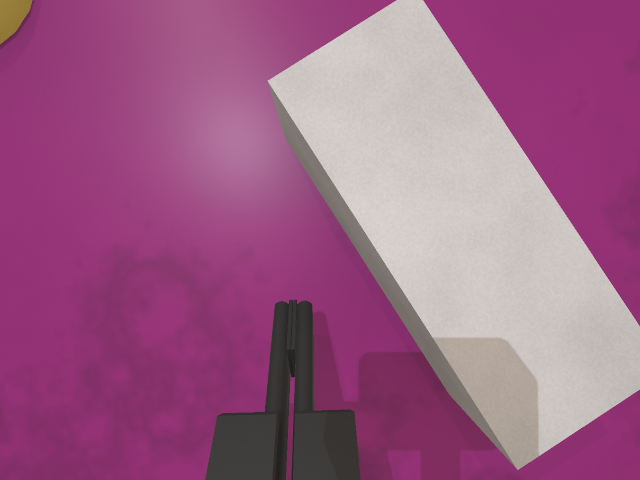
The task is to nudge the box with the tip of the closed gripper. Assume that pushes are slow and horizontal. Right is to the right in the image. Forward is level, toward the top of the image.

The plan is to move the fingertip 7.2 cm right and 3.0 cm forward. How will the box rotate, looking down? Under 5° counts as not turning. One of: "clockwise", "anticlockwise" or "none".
anticlockwise

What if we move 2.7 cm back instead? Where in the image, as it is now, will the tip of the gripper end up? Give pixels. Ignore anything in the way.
(294, 389)

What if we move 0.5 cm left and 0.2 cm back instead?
(281, 321)

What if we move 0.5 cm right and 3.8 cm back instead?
(307, 418)
